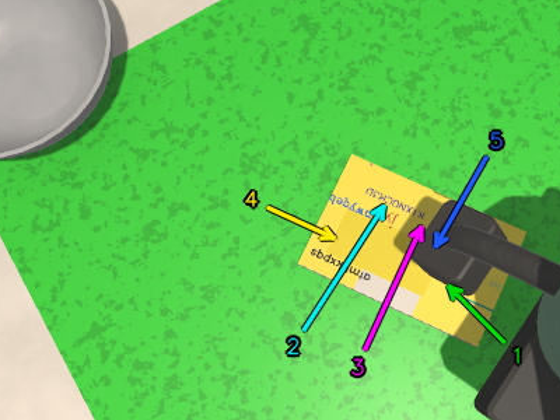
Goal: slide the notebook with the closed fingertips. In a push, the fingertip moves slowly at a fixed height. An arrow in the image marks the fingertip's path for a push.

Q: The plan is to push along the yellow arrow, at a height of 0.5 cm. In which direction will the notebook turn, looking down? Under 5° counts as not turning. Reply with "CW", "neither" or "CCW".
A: neither
